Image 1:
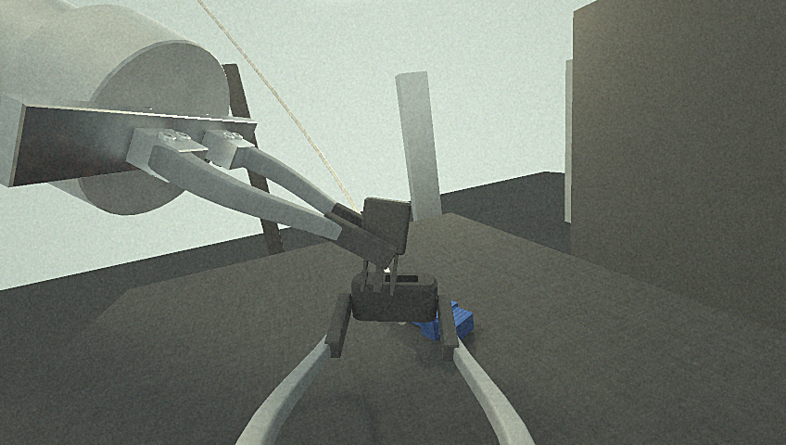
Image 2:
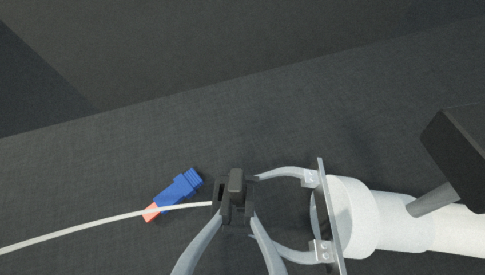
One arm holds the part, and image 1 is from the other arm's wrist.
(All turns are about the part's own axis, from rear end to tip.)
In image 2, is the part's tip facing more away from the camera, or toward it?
away
